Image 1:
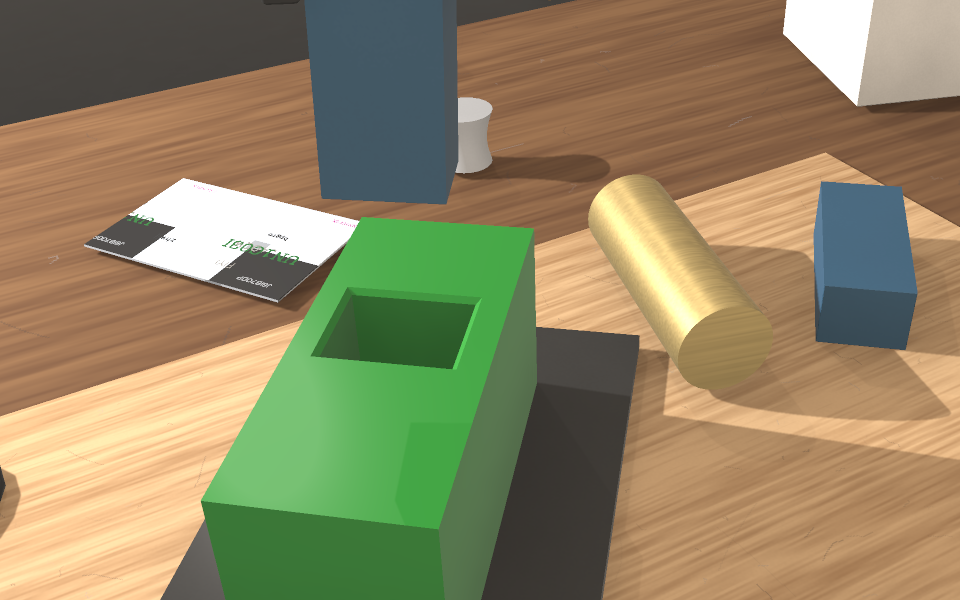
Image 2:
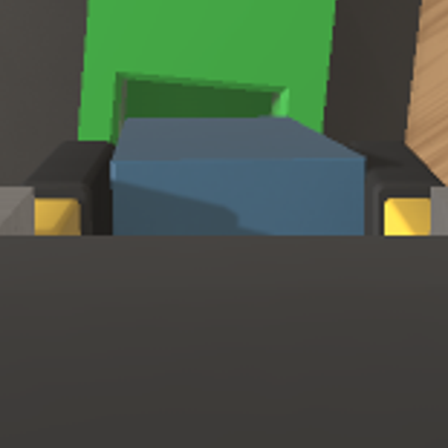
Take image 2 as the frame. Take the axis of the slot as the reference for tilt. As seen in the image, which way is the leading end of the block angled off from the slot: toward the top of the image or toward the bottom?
bottom
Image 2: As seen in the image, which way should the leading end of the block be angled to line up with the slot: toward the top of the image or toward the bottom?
top
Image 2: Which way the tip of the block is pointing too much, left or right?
It points too much to the left.
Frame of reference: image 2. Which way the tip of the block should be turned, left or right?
It should be turned to the right.
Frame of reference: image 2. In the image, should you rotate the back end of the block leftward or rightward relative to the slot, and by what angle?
Leftward, 2°
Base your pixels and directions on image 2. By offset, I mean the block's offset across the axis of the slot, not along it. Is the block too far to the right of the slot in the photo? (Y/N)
Y
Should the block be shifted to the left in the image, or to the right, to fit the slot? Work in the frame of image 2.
It should be shifted to the left.
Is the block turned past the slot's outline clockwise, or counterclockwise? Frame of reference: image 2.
counterclockwise
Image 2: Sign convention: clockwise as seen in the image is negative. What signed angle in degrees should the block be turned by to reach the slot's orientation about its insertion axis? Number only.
-6
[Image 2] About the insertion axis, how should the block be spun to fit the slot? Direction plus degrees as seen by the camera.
CW 6°
